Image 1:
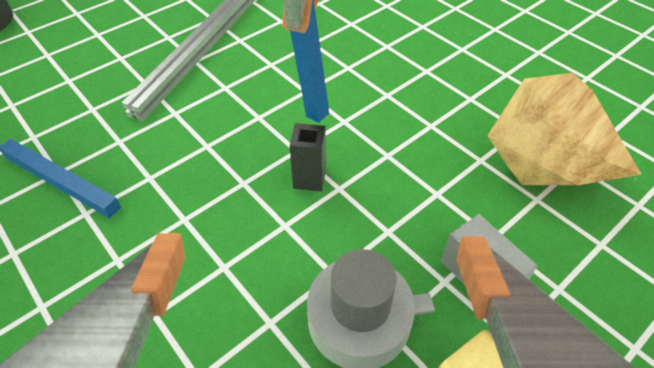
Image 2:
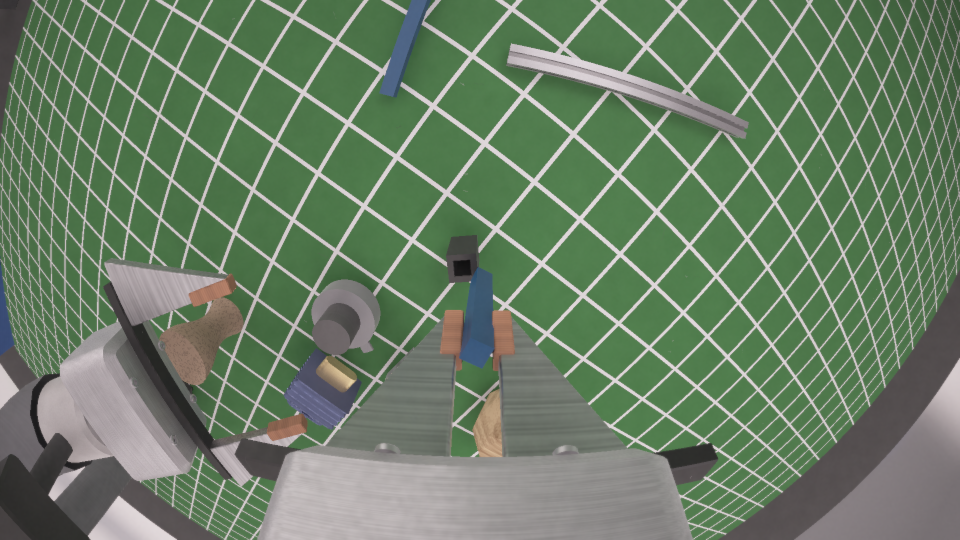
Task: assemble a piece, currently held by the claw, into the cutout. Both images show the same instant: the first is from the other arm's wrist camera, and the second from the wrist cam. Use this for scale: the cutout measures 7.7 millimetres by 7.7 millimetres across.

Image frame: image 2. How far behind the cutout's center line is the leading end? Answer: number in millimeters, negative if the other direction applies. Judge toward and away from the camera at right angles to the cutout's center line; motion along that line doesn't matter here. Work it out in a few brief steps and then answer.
Image 2: leading end at [481, 277], cutout at [462, 268]
Image 1: leading end at [317, 115], cutout at [307, 135]
Let g be the gap along the axis, d the offset away from image 2's camera, and s the offset to the right in image 2
s ≈ 9.2 mm
In image 2 it looks 2.7 mm out along the axis: 0.38 g + 0.92 d - 0.06 s = 2.7
In image 1 it looks 8.7 mm out along the axis: 0.71 g - 0.24 d + 0.66 s = 8.7
Solving: g = 4.3 mm, d = 1.8 mm
Answer: 1.8
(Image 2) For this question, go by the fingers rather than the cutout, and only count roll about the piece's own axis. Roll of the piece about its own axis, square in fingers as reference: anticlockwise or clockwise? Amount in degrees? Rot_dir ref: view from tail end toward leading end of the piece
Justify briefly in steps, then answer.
Across its leading end, its midline runs from [474, 273] to [488, 280]
Square in the fingers, that would run from [473, 276] to [489, 277]
So it's rolled about 26° clockwise
Answer: 26° clockwise
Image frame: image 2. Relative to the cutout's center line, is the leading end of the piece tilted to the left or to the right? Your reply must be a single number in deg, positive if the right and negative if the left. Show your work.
Leading end at [481, 277]
50 mm back along its center line: [478, 320]
If it were straight, that would be at [480, 334]
The difference has a component of 2.9 px to the left
At about 2.92 px/mm, that's 2.9 / 2.92 = 1.0 mm
Its tail end leans asin(1.0 / 50) = 1° that way, so its leading end points to the right
Answer: 1
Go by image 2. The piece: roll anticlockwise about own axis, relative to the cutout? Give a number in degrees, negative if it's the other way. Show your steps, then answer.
Across its leading end, its midline runs from [474, 273] to [488, 280]
Matched to the cutout, that would run from [473, 277] to [489, 276]
So it's rolled about 31° clockwise
Answer: -31
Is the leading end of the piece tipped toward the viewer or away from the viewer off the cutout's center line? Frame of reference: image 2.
away
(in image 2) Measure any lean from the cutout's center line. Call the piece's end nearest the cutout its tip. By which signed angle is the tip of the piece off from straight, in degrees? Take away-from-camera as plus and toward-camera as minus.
+6°
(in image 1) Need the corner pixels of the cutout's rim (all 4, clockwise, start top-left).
[300, 128], [317, 129], [315, 142], [297, 140]
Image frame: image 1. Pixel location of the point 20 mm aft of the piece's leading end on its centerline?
[312, 79]
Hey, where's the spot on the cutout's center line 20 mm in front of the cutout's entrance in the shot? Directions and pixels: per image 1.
[306, 100]
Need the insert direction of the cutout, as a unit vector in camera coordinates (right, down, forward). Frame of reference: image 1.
[0.01, 0.64, 0.77]
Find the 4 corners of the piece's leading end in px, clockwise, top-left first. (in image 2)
[477, 266], [492, 273], [484, 287], [470, 280]
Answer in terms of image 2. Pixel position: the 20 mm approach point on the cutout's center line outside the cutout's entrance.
[459, 286]
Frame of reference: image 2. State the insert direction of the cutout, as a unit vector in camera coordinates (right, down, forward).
[0.01, -0.38, 0.93]
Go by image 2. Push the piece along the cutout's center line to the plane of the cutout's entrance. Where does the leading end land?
[481, 273]
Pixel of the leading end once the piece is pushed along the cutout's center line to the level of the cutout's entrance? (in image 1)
[318, 122]
